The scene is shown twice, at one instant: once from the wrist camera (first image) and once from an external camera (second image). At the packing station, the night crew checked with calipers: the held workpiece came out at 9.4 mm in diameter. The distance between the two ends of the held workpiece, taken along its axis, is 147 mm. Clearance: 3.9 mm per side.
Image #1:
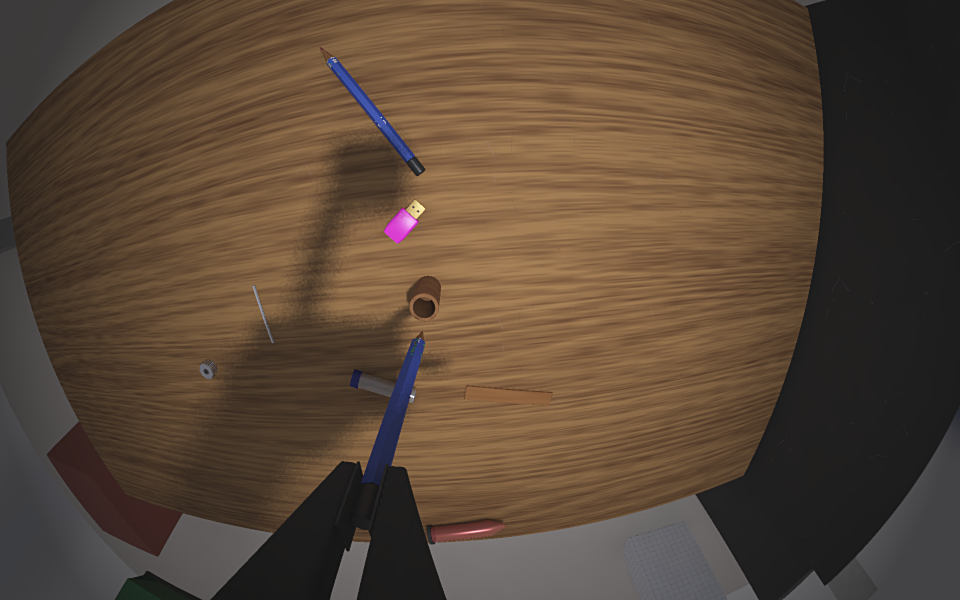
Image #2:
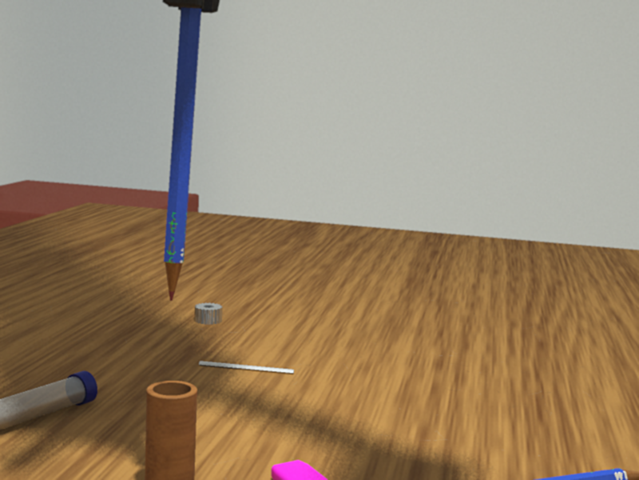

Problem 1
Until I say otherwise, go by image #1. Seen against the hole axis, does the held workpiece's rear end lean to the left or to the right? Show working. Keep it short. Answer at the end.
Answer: Leading end at [422, 332]
50 mm back along its center line: [409, 371]
If it were straight, that would be at [415, 372]
The difference has a component of 5.9 px to the left
At about 1.9 px/mm, that's 5.9 / 1.9 = 3.1 mm
Its rear end leans asin(3.1 / 50) = 4° that way, so its leading end points to the right
So: Left

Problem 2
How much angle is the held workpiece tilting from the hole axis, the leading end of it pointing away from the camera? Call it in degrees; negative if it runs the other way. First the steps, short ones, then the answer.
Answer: If it were straight, the held workpiece would be seen about 26° from end-on
It's seen about 26° from end-on
Its rear end leans 26 - 26 = 0°
So: 0

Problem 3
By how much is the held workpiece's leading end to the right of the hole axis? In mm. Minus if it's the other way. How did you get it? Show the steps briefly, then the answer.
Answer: Leading end at [422, 332], hole at [424, 307]
Gap along the axis ≈ 41.5 mm
Pushed straight in, it lands at [426, 308]
Its miss has a component of 2.8 px to the right
Scale that way ≈ 1.32 px/mm
Offset = 2.8 / 1.32 = 2.1 mm
So: 2.1
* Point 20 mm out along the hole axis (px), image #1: [421, 318]
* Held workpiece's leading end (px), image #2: [171, 300]
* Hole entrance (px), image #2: [172, 388]
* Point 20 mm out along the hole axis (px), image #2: [173, 346]
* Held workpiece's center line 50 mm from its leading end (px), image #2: [178, 187]
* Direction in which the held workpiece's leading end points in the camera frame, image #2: [-0.09, 0.99, 0.13]
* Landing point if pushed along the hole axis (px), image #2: [168, 390]

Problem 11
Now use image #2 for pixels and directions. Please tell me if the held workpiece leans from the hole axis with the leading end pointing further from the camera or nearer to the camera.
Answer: Nearer

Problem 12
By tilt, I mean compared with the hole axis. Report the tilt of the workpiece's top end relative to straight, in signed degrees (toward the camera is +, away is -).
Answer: -3°

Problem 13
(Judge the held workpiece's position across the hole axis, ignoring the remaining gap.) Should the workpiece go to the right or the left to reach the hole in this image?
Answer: The right

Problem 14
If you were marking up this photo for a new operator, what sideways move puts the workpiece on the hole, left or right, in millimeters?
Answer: Right, 1.4 mm
